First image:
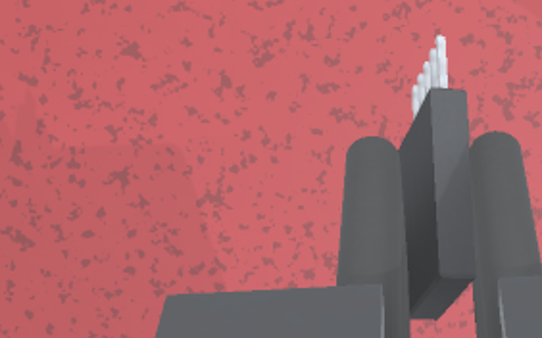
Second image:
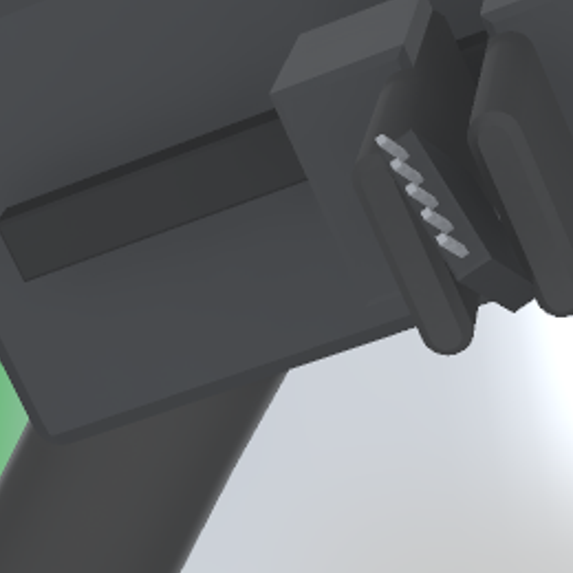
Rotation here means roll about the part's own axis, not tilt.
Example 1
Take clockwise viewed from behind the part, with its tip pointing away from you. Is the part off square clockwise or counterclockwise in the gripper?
Clockwise
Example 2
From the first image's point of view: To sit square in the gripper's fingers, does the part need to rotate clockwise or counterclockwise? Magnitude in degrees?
Counterclockwise, 15.4°
